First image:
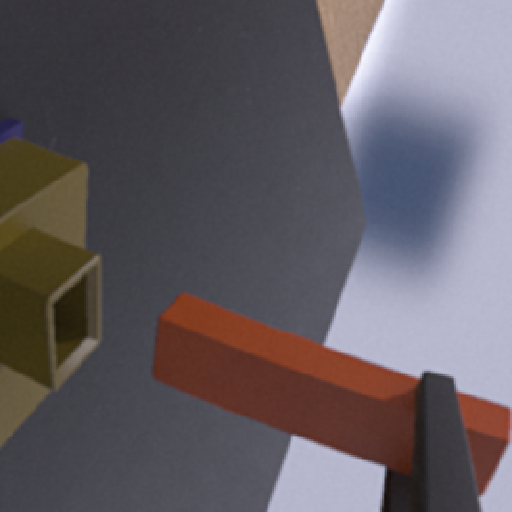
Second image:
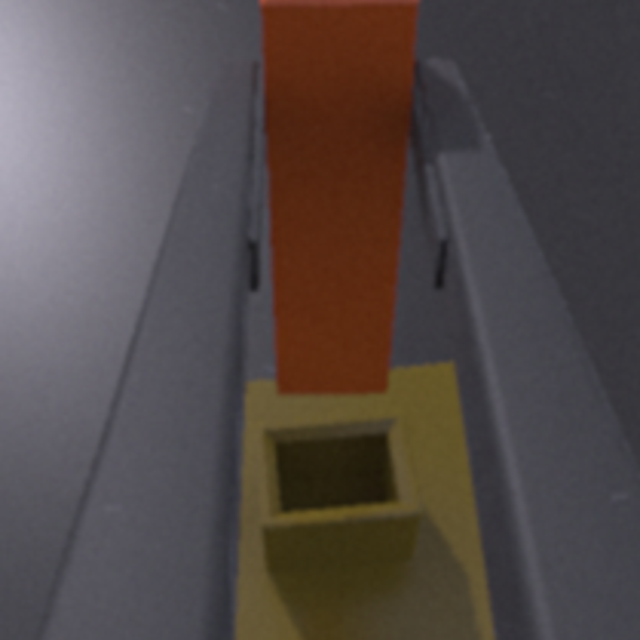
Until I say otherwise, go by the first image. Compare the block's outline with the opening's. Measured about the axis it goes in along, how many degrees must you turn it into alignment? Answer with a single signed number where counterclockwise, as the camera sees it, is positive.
+5 degrees

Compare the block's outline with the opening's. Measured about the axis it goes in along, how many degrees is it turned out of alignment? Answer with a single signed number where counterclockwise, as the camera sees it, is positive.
-5 degrees

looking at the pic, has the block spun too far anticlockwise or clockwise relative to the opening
clockwise

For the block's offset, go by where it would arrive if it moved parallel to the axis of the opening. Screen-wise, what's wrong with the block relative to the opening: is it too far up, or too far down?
It's too far up on the screen.

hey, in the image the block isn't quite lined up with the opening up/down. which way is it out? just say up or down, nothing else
up

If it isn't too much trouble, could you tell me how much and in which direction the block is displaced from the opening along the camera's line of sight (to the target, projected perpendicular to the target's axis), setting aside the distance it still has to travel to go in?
5.5 mm away from the camera
